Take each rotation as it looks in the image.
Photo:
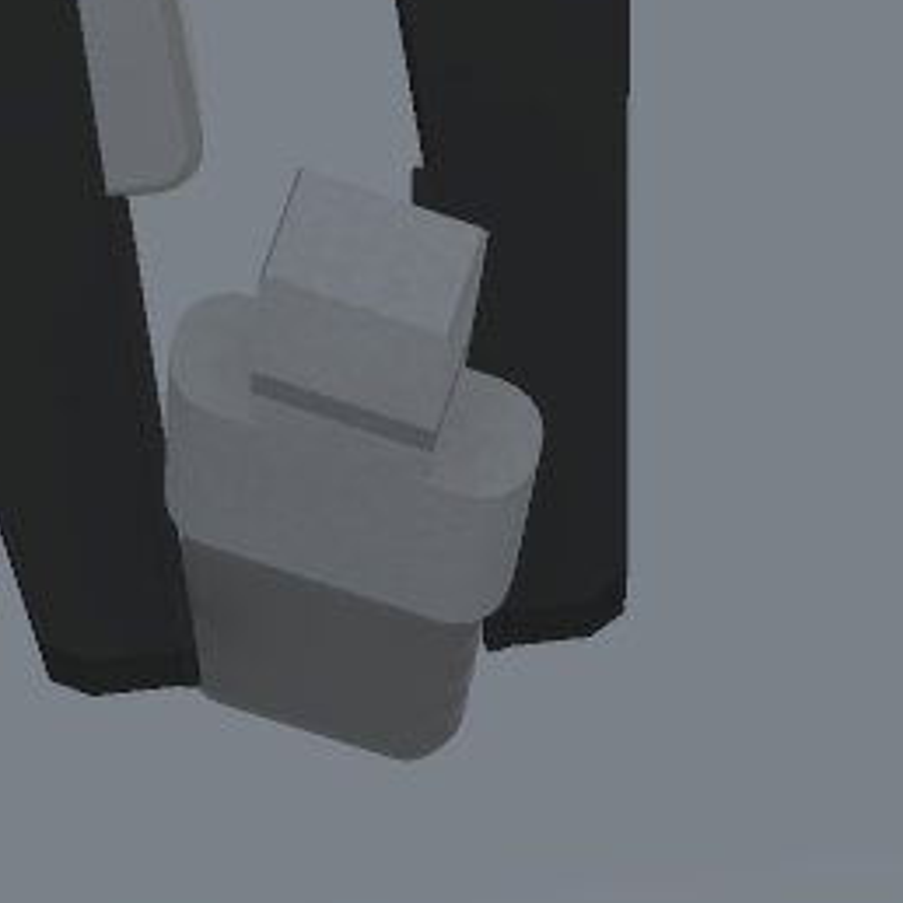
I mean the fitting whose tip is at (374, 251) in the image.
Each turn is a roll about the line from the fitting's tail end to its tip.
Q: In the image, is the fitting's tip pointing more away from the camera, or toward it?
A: toward

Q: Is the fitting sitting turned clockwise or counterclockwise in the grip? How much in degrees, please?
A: 25° clockwise
